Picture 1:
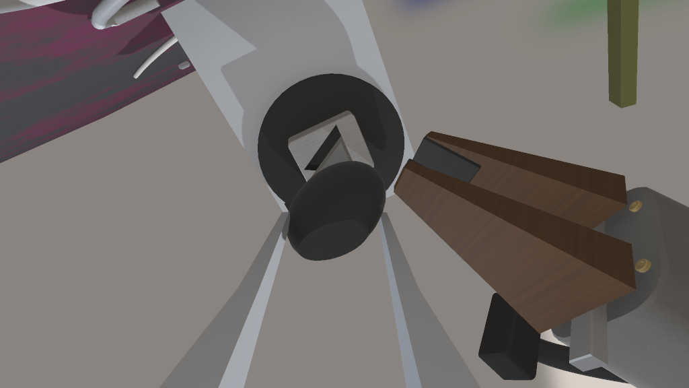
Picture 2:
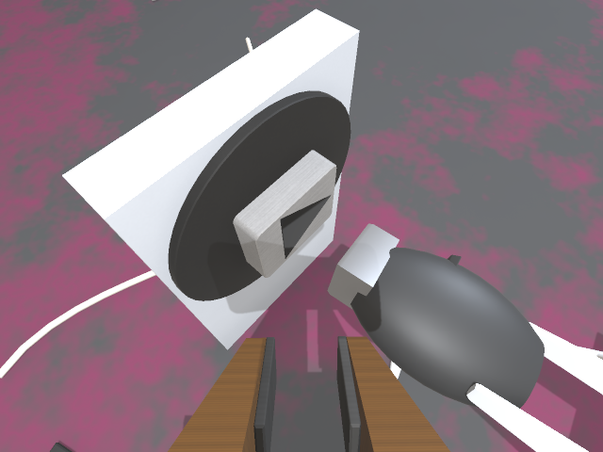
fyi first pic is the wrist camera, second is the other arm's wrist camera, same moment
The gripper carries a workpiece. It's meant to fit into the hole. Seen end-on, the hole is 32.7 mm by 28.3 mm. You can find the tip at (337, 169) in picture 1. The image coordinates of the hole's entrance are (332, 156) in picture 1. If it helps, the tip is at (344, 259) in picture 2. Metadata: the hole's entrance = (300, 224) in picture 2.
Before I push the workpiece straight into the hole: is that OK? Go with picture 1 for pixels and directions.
No. Swing the workpiece's tail end 8° to the right and 4° further from the camera, pivoting on its tip. Then slide it straight in.
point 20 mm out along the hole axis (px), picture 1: (337, 168)
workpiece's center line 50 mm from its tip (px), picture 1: (334, 214)
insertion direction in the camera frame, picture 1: [-0.16, -0.42, 0.89]
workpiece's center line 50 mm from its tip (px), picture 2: (473, 340)
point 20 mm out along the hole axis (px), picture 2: (340, 256)
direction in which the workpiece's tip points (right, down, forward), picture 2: [-0.83, -0.52, 0.22]
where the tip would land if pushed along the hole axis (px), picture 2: (300, 224)
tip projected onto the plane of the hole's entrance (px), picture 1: (332, 156)
